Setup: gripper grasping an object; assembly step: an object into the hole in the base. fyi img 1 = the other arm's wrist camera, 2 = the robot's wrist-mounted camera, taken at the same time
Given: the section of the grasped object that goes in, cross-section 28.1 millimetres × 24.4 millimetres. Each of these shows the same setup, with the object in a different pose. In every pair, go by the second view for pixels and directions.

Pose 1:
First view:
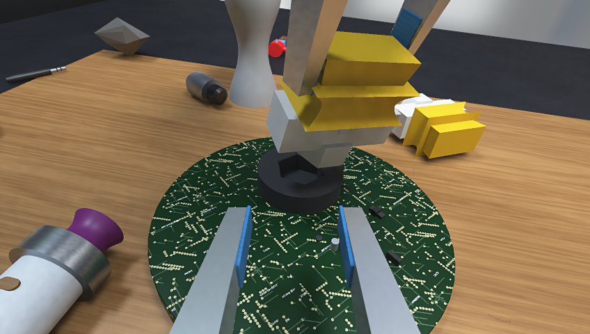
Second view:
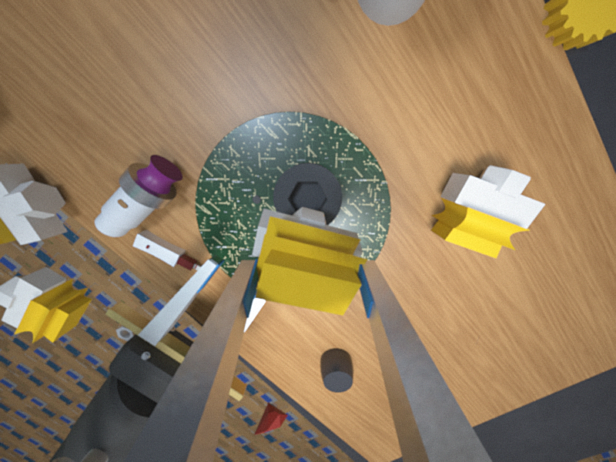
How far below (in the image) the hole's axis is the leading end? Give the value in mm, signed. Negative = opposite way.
12.9
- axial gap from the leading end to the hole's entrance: 20.0 mm

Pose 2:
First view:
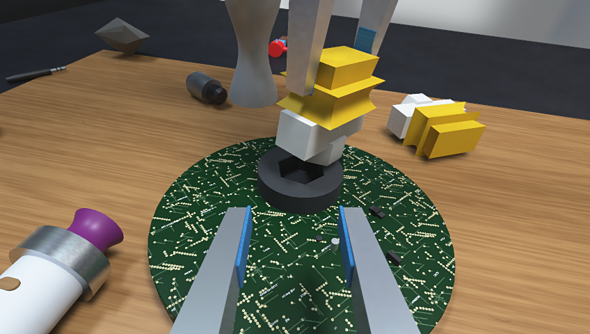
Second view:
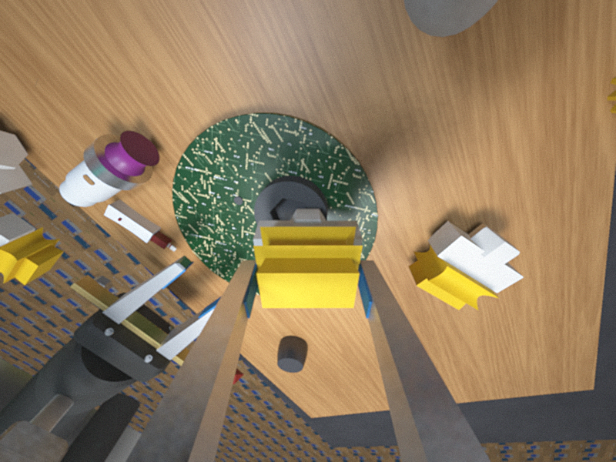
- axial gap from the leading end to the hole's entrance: 5.2 mm

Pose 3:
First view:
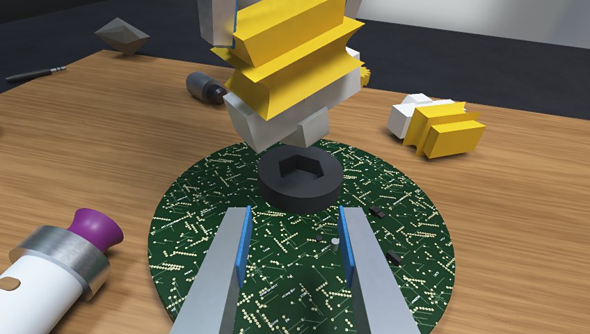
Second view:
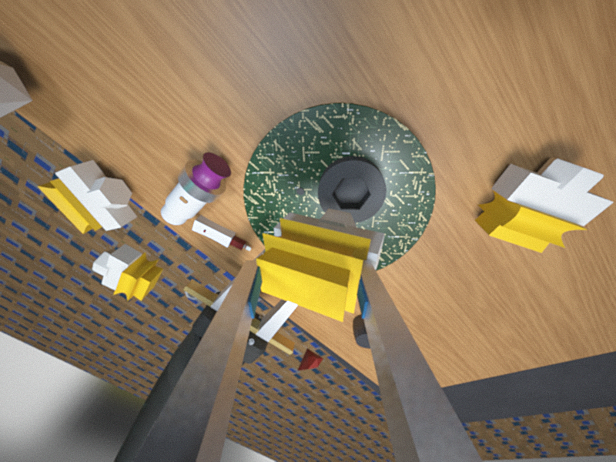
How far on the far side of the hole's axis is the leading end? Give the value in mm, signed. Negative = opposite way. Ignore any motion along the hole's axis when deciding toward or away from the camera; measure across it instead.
7.4
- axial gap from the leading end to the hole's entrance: 33.1 mm

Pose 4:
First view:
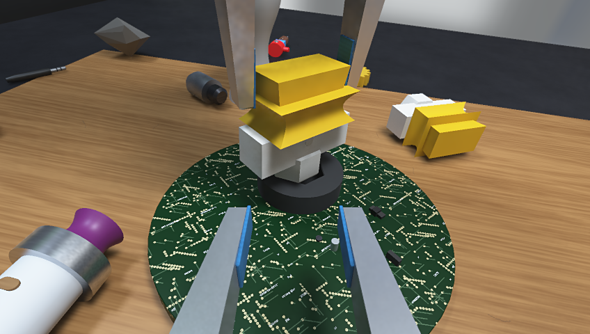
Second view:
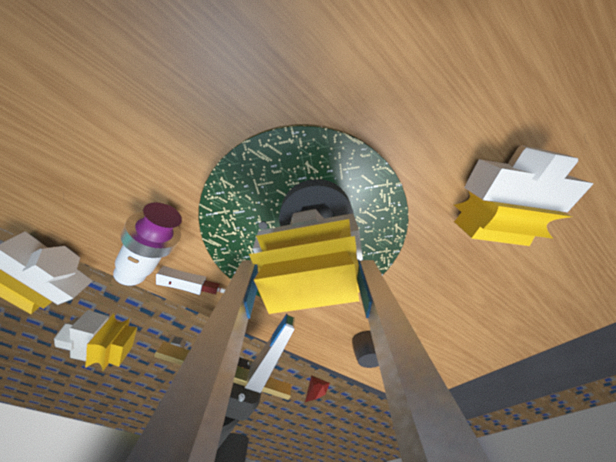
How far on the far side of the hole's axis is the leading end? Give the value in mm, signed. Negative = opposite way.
2.0
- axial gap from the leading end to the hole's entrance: 3.1 mm
